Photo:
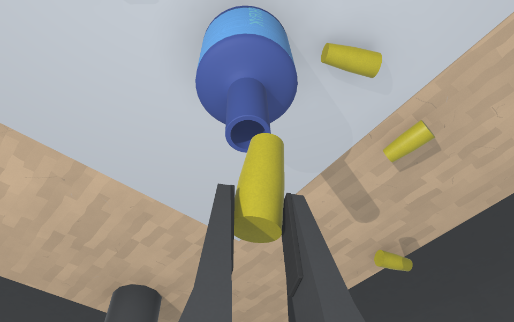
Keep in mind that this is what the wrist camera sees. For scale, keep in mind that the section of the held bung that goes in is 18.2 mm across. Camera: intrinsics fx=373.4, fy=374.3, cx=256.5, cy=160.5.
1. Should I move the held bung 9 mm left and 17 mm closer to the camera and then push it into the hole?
Not yet. That move goes the wrong way. Tilt the held bung's rear end 9° right and 12° closer to the camera, pivoting on its tip. Shift the held bung 9 mm left and 17 mm farther from the camera. Then slide it straight in.
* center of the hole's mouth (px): x=248, y=134
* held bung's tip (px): x=267, y=144
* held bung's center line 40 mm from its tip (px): x=255, y=228
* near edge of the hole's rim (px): x=246, y=120
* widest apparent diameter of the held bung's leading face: 34 px
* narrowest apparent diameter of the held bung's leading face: 22 px
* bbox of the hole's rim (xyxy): [230, 120, 265, 149]
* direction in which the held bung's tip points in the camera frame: [0.12, -0.77, 0.62]
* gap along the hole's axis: 33 mm
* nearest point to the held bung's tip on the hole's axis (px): x=249, y=176
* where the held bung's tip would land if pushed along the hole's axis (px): x=263, y=105
